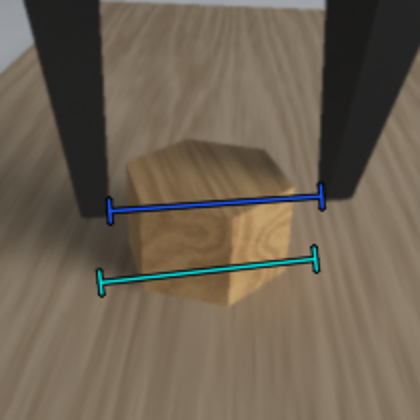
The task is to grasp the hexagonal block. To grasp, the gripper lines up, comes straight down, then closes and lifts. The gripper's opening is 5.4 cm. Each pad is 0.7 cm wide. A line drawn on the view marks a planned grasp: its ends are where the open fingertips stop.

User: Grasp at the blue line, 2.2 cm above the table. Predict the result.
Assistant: It's held firmly, and lifts cleanly.
